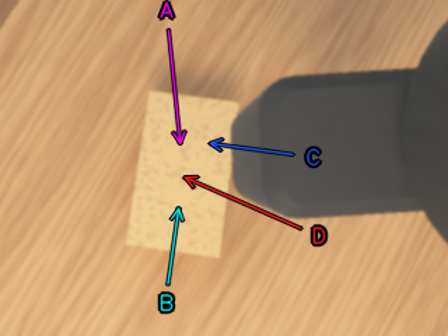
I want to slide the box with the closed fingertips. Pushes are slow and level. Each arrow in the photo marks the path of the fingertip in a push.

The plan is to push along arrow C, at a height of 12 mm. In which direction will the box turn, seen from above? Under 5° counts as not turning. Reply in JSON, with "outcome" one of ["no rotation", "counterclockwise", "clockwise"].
{"outcome": "counterclockwise"}

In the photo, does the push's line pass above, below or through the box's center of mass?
Above it

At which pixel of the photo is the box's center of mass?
[183, 175]

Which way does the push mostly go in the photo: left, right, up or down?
left
